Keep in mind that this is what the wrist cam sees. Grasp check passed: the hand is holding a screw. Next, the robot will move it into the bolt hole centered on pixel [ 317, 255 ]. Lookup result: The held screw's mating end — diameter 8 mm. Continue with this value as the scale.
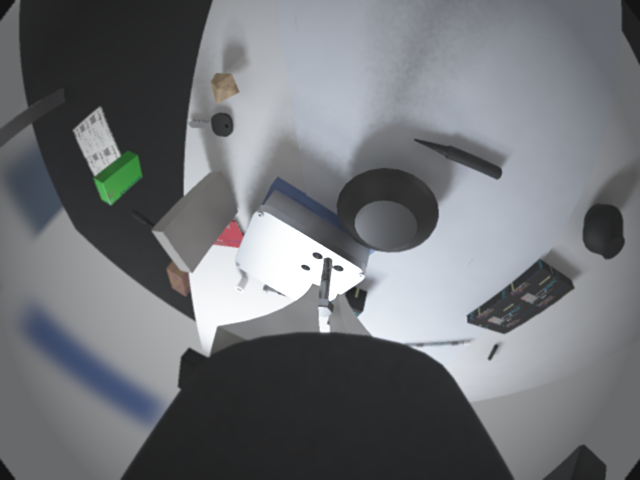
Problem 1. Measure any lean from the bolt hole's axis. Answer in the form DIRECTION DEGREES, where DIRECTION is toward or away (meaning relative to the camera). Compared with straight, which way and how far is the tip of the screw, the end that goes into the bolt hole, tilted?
away 10

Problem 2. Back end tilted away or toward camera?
toward

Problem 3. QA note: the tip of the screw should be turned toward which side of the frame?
Right

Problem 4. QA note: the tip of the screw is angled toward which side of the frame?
Left

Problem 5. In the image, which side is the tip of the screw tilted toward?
Left

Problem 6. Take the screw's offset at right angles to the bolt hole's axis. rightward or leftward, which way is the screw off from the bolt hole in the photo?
rightward

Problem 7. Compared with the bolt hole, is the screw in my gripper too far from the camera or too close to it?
It's too close to the camera.
